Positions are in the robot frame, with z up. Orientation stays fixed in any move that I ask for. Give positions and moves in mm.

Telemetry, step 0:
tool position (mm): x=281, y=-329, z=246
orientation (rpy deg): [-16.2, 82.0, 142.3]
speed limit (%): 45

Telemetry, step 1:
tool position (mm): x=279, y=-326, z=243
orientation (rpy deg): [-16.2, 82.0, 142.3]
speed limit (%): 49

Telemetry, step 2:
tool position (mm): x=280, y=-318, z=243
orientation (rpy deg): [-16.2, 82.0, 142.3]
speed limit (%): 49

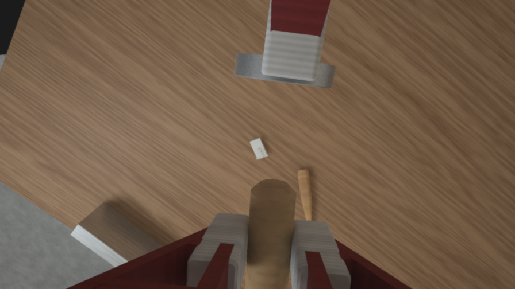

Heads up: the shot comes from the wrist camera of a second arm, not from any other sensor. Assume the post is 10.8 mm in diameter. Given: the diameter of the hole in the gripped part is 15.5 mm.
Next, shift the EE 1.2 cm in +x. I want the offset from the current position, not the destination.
x=12, y=0, z=0
